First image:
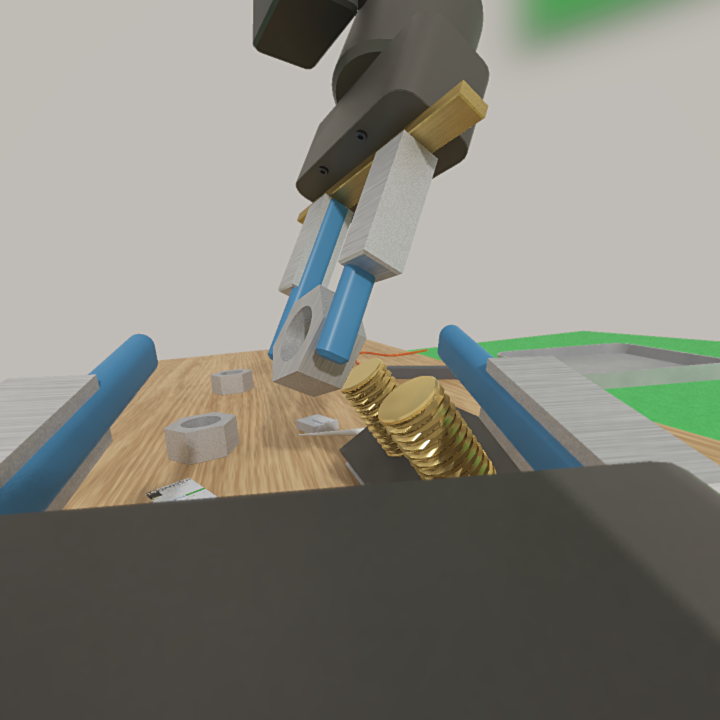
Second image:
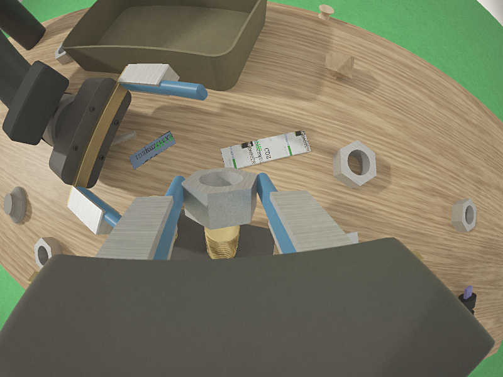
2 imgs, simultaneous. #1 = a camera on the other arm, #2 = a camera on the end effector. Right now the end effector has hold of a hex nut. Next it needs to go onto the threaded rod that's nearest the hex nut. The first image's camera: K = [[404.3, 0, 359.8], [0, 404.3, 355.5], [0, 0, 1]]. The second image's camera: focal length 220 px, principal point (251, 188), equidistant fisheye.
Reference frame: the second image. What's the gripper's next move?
Tilt the hex nut's tail end 3° to the right and 30° toward the viewer, pivoting on its leading end. Move the hex nut 3 mm toward the viewer. Then slide it straight on.
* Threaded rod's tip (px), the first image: (359, 373)
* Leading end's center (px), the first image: (336, 351)
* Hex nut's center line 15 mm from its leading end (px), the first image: (307, 338)
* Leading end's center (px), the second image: (222, 210)
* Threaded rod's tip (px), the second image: (222, 225)
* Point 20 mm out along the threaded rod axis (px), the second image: (222, 209)
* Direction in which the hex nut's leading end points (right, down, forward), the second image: [-0.02, 0.92, 0.38]
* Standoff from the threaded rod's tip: 14 mm
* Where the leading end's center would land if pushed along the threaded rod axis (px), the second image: (221, 221)
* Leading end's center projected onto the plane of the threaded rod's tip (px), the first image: (355, 377)

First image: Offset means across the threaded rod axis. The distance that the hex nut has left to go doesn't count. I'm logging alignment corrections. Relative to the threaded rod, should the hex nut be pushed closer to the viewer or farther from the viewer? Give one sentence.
It should be pushed farther from the viewer.

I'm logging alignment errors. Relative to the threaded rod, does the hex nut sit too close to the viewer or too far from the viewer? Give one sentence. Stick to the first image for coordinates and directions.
It sits too close to the viewer.

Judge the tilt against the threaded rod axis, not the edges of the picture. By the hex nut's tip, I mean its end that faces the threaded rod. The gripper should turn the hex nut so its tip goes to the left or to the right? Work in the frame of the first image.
So the tip goes to the left.

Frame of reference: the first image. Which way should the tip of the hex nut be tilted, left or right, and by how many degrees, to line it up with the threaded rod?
Left, 26 degrees
